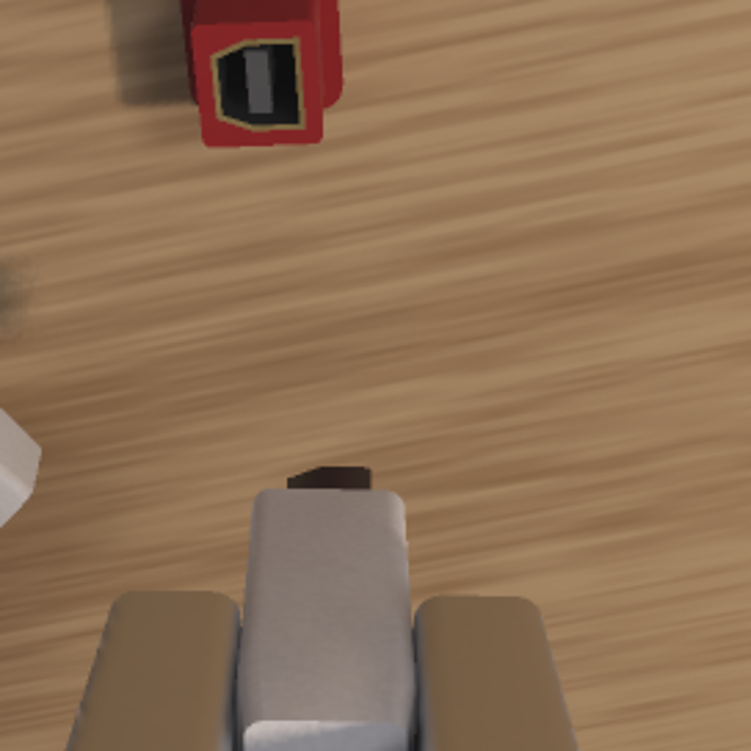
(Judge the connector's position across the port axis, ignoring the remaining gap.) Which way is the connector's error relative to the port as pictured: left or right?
Right
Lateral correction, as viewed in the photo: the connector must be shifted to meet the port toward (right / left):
Left
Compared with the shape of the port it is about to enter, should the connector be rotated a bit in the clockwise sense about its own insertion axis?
No
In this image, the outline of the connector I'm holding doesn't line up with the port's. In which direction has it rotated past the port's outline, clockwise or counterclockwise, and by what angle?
Clockwise, 4°.
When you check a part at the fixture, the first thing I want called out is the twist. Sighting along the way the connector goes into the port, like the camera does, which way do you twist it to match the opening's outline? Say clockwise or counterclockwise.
counterclockwise
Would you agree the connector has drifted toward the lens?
No
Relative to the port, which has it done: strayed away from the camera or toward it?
away
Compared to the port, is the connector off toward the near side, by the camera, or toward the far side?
Toward the far side, 21.3 mm.
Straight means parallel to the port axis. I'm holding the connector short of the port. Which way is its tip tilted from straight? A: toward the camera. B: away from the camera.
B
